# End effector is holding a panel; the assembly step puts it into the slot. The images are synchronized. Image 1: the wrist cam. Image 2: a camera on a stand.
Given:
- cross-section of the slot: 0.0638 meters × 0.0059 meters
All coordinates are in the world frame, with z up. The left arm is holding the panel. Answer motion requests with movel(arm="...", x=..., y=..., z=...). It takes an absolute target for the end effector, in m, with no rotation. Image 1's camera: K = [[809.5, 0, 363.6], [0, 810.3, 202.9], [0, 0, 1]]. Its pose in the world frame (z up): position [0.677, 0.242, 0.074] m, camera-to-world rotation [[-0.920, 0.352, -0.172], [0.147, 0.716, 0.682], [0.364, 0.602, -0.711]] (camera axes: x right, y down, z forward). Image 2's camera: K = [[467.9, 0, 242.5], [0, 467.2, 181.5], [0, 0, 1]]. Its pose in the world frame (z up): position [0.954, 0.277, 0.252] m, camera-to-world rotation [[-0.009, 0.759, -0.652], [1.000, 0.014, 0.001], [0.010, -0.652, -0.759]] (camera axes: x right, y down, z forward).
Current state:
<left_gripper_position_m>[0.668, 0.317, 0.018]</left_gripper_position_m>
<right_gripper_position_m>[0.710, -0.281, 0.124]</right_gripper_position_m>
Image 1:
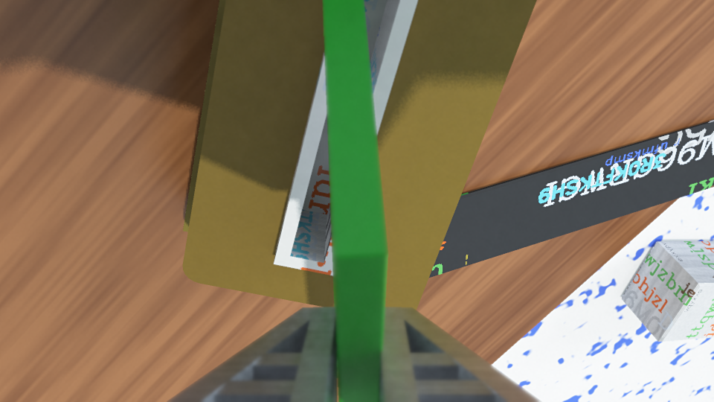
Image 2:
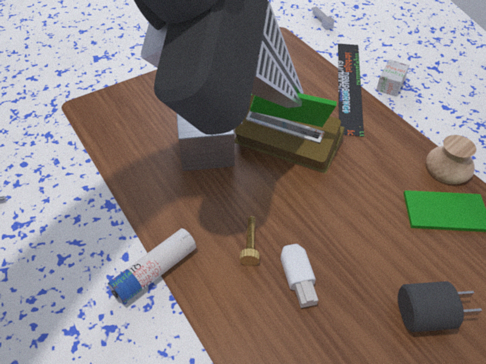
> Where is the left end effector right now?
[0.668, 0.317, 0.018]

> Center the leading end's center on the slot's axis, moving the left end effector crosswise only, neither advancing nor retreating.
movel(arm="left", x=0.667, y=0.314, z=0.018)

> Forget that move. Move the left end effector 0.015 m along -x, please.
movel(arm="left", x=0.653, y=0.317, z=0.018)
